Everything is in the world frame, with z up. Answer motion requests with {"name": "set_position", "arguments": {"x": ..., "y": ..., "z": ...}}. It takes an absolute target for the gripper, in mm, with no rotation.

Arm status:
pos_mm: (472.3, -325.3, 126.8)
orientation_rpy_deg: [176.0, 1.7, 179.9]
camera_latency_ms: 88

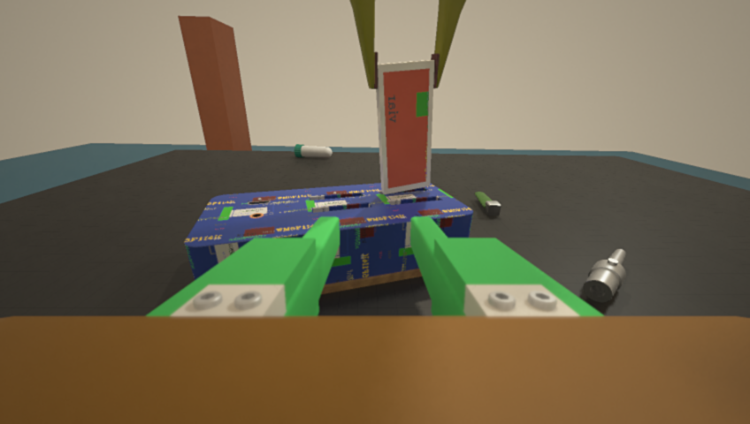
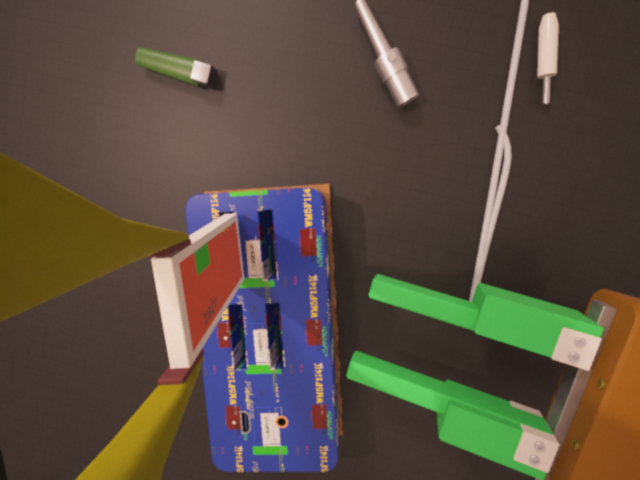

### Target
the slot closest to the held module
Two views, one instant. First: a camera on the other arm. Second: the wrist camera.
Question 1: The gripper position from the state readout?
(472.3, -325.3, 126.8)
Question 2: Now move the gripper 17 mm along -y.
{"name": "set_position", "arguments": {"x": 472.3, "y": -342.3, "z": 126.8}}
